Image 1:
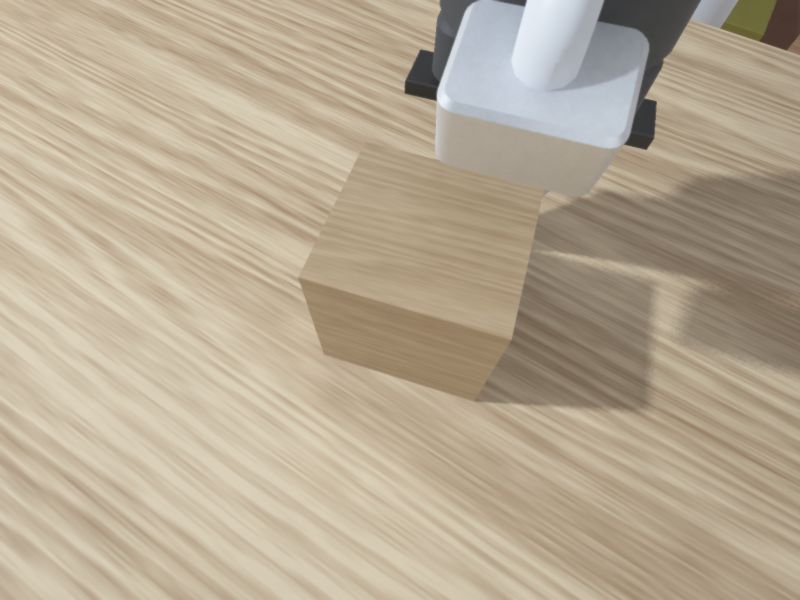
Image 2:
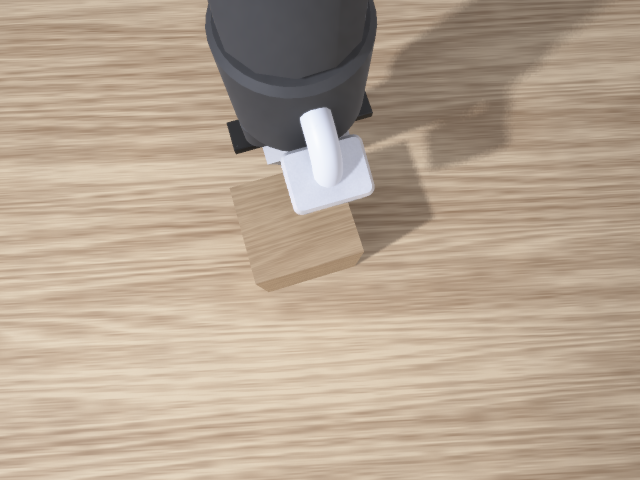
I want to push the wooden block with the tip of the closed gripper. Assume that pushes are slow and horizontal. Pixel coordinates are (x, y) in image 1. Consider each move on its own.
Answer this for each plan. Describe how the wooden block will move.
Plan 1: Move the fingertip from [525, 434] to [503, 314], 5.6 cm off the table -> It slides, and turns counterclockwise by about 15° (seen from above).
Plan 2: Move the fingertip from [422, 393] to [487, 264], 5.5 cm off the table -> It slides, and turns counterclockwise by about 25° (seen from above).
